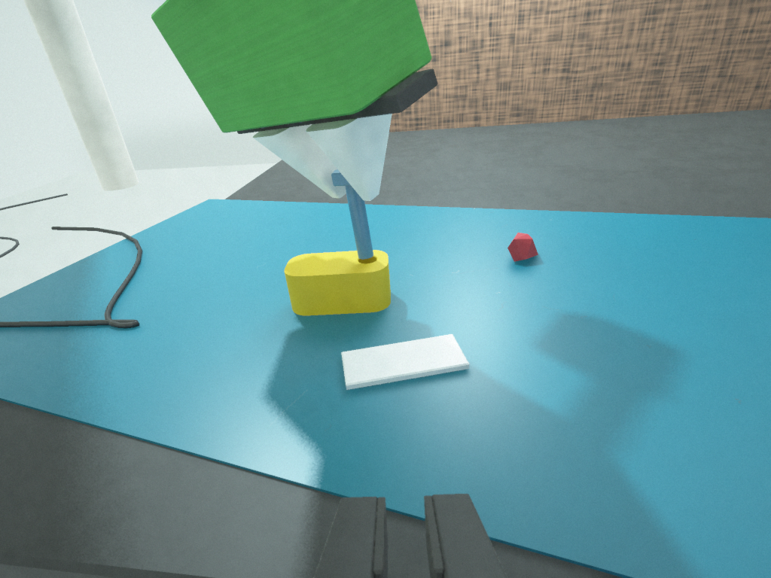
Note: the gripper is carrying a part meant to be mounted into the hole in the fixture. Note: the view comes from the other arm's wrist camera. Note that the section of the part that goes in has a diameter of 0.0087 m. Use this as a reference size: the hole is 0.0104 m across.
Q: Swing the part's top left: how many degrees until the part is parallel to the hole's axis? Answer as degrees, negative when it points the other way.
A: -4
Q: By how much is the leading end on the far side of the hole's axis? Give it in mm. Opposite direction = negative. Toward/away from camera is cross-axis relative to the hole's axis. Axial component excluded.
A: -0.3
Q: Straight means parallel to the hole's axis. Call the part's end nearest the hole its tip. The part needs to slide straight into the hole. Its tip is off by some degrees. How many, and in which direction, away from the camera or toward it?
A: 5 degrees, toward the camera.
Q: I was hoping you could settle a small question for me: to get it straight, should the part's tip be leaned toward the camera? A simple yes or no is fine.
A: No
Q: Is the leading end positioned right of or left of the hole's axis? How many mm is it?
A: 0.7 mm left
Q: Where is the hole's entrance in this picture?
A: (367, 259)
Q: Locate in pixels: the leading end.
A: (365, 256)
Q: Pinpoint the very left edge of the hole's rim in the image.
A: (358, 260)
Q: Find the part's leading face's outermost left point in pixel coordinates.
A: (358, 257)
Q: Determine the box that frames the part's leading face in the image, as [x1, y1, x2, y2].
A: [358, 253, 373, 259]
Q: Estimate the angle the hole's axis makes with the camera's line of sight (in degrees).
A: 65
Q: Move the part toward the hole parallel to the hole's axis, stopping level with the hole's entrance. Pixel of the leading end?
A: (366, 259)
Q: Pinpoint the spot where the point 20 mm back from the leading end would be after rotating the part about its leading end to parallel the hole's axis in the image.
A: (362, 221)
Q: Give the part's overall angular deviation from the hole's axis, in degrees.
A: 7
